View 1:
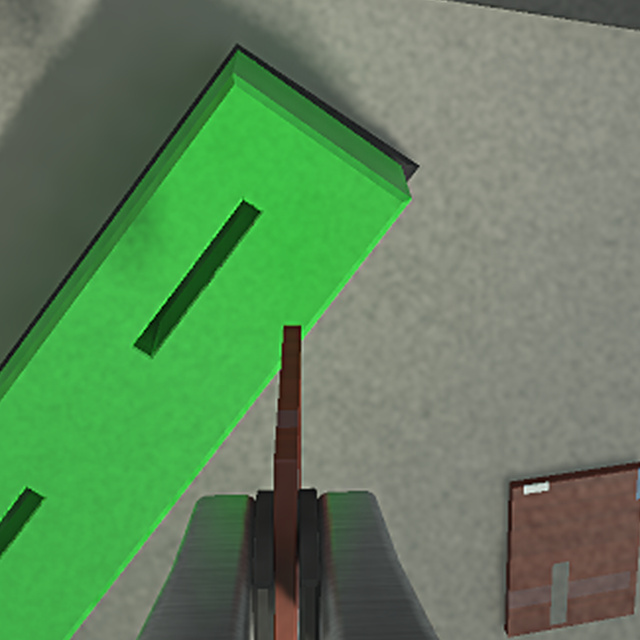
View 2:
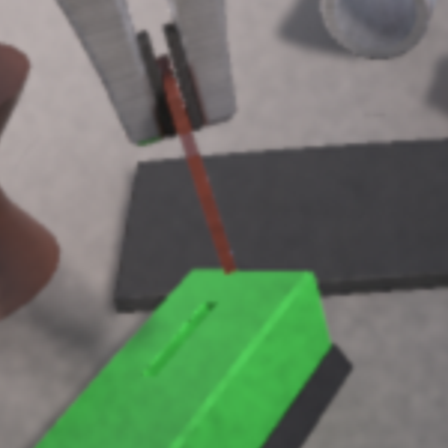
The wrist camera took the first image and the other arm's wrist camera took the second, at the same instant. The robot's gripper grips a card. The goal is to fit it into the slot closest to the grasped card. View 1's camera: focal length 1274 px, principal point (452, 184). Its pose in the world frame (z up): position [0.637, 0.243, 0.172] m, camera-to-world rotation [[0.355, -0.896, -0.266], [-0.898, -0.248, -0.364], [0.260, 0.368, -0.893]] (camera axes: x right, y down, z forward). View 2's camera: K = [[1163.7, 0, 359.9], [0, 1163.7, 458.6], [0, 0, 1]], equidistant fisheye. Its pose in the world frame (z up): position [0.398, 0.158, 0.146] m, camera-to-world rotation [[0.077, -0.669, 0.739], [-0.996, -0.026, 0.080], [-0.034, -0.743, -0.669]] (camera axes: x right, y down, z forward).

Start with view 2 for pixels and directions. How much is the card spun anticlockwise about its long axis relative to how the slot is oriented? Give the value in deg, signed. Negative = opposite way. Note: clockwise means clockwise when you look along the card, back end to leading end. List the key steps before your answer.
Across its leading end, its midline runs from (216, 245) to (227, 241)
Matched to the slot, that would run from (216, 243) to (227, 243)
So it's rolled about 36° anticlockwise
So: 36
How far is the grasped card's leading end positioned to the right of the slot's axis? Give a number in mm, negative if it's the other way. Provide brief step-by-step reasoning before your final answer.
Leading end at (221, 243), slot at (181, 337)
Gap along the axis ≈ 20.8 mm
Pushed straight in, it lands at (251, 343)
Its miss has a component of 65.3 px to the right
Scale that way ≈ 5.43 px/mm
Offset = 65.3 / 5.43 = 12.0 mm
So: 12.0
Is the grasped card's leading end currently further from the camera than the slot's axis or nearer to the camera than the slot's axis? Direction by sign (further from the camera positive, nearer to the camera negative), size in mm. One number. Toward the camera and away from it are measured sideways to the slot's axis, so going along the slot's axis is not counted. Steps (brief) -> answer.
View 2: leading end at (221, 243), slot at (181, 337)
View 1: leading end at (292, 419), slot at (196, 279)
Let g be the gap along the axis, d the offset away from view 2's camera, and s the offset to the right in view 2
s ≈ 12.0 mm
In view 2 it looks 13.0 mm out along the axis: 0.87 g + 0.48 d - 0.02 s = 13.0
In view 1 it looks 14.1 mm out along the axis: 0.35 g - 0.91 d - 0.21 s = 14.1
Solving: g = 20.9 mm, d = -10.2 mm
So: -10.2
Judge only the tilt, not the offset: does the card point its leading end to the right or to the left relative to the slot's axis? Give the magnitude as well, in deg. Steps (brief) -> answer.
Leading end at (221, 243)
30 mm back along its center line: (170, 85)
If it were straight, that would be at (175, 83)
The difference has a component of 4.6 px to the left
At about 6.26 px/mm, that's 4.6 / 6.26 = 0.7 mm
Its back end leans asin(0.7 / 30) = 1° that way, so its leading end points to the right
So: 1 deg right
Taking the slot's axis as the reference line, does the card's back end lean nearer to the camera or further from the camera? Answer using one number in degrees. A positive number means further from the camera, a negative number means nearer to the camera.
-1
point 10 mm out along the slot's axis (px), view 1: (190, 307)
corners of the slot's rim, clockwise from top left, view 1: (242, 199), (261, 211), (150, 357), (132, 346)
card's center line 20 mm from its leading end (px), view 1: (288, 508)
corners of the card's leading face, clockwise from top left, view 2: (208, 217), (219, 214), (237, 272), (225, 276)
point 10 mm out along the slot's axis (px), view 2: (166, 292)
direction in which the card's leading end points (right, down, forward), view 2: [0.22, 0.76, 0.62]
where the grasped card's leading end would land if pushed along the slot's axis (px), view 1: (291, 349)
